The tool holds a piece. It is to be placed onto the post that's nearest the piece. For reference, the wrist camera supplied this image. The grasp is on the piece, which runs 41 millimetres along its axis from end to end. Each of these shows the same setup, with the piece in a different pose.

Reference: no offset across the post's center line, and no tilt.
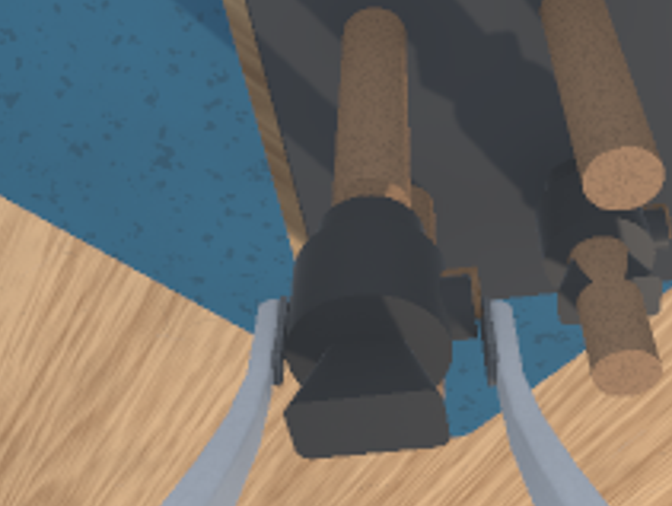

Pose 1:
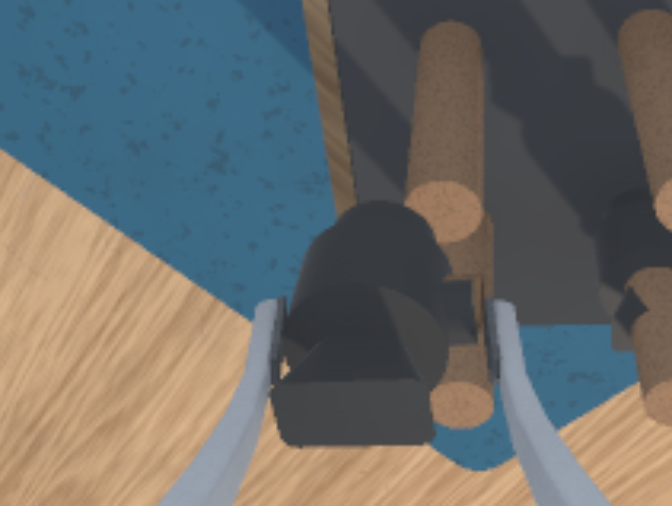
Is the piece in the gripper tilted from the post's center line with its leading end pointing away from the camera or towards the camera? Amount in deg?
away, 3°

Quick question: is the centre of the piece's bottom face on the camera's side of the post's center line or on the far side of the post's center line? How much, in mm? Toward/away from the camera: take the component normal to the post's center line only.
far side, 0.7 mm

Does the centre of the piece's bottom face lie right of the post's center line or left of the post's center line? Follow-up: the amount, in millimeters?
left, 10.1 mm

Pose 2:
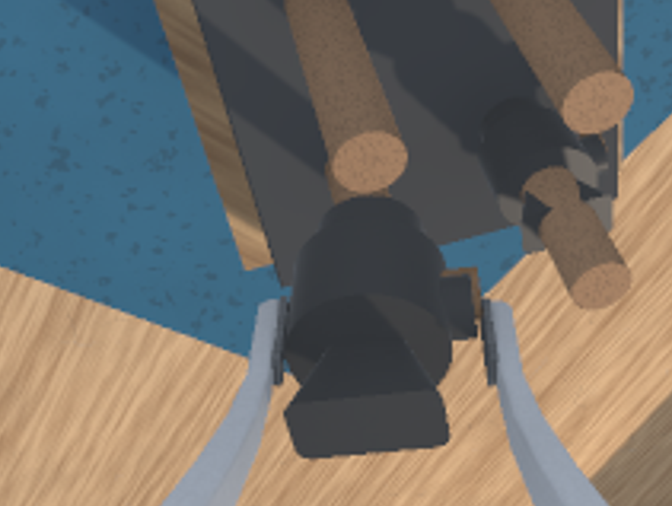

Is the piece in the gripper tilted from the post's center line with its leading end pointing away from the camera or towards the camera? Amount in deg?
away, 4°

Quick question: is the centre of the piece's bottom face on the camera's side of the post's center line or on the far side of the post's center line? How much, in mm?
far side, 1.0 mm

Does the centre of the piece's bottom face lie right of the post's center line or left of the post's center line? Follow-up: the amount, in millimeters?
left, 4.0 mm

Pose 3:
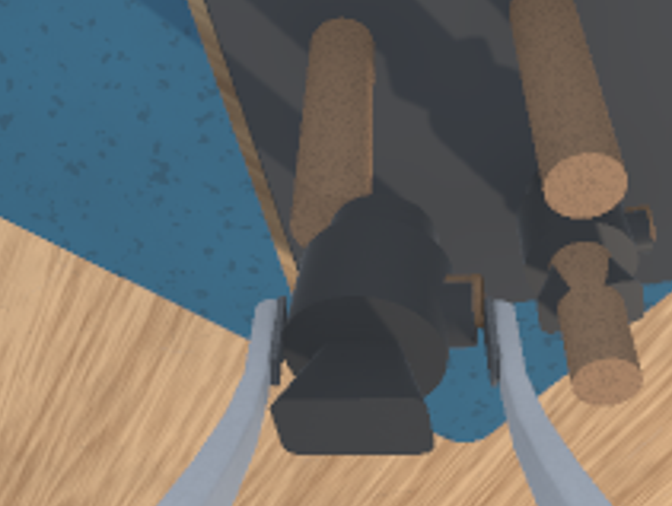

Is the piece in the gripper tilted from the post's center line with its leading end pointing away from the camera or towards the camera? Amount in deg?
towards, 2°

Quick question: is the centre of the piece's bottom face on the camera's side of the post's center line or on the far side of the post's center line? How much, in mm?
camera's side, 1.0 mm

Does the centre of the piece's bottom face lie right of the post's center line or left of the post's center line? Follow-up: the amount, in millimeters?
right, 9.3 mm

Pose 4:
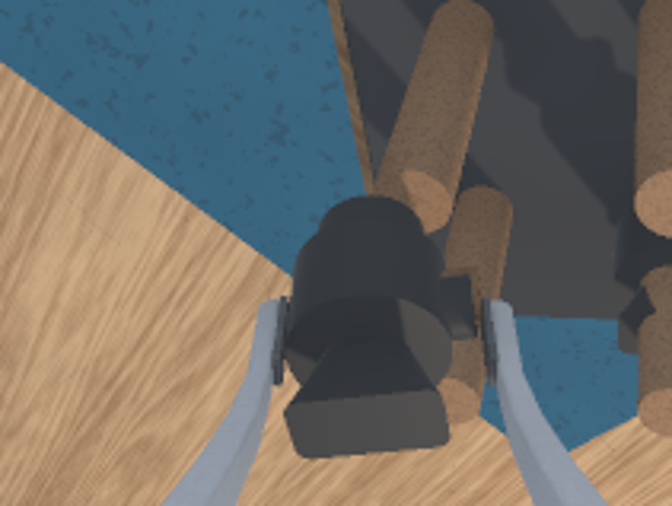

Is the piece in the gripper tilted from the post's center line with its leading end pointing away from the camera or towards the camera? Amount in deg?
away, 3°

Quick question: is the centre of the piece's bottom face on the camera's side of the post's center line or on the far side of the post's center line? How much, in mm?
far side, 6.0 mm

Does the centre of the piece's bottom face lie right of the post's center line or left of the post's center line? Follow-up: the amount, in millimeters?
left, 5.1 mm

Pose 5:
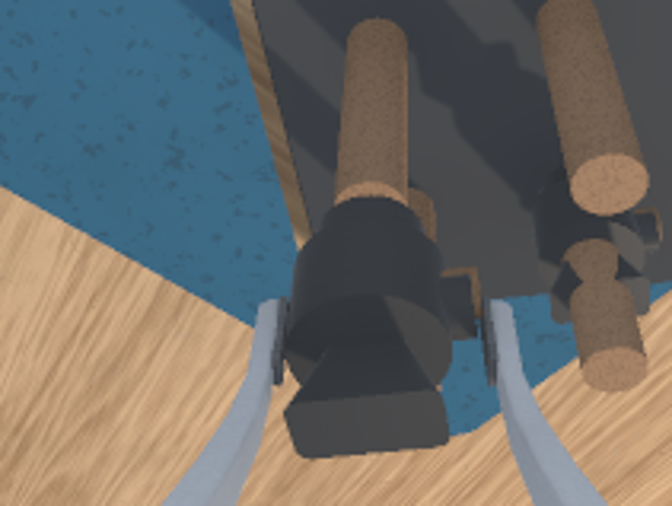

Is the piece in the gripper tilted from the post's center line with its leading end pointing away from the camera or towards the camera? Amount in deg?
0°

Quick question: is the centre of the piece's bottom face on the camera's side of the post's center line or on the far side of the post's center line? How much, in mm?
camera's side, 6.9 mm

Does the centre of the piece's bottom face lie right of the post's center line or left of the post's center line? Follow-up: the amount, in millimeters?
right, 0.2 mm
